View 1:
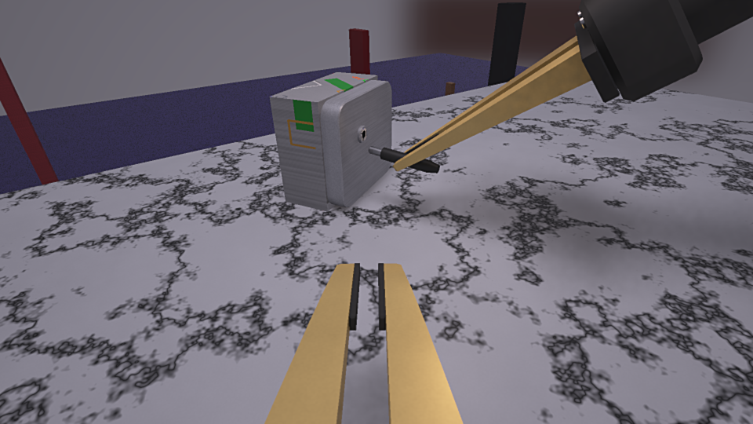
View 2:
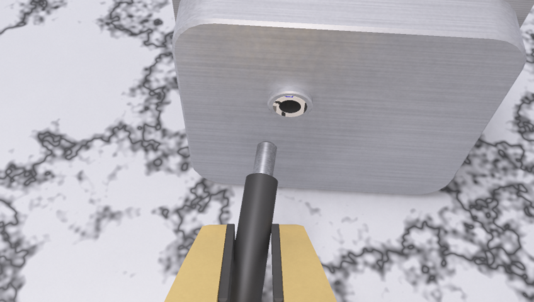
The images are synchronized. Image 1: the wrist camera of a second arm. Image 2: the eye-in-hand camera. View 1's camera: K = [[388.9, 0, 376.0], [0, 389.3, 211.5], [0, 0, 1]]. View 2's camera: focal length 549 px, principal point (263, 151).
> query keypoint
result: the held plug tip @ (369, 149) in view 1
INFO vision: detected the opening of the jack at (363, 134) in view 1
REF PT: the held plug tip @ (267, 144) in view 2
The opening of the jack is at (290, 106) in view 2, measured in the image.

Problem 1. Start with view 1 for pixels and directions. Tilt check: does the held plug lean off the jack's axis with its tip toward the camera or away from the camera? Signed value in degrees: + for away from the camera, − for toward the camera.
3

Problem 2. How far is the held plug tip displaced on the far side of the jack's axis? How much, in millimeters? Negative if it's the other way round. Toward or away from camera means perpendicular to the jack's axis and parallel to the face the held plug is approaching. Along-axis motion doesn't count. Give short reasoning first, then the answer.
View 1: tip at (369, 149), jack at (363, 134)
View 2: tip at (267, 144), jack at (290, 106)
Let g be the gap along the axis, d the offset away from view 1's camera, and s the offset downward in view 1
s ≈ 9.7 mm
In view 1 it looks 5.5 mm out along the axis: 0.9 g + 0.44 d - 0.01 s = 5.5
In view 2 it looks -5.8 mm across the axis (right is positive): 0.91 d - 0.42 s = -5.8
Solving: g = 7.1 mm, d = -1.9 mm
So: -1.9
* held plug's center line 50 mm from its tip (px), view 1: (434, 168)
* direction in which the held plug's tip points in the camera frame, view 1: [-0.86, -0.31, 0.40]
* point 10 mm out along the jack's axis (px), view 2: (288, 137)
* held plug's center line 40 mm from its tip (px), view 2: (245, 288)
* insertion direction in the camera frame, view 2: [0.05, -0.84, 0.53]
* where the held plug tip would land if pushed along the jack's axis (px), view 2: (268, 123)
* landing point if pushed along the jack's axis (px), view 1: (360, 148)

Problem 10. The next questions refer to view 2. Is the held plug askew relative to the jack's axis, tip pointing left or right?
right

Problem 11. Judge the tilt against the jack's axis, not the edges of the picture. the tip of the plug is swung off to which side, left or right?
right
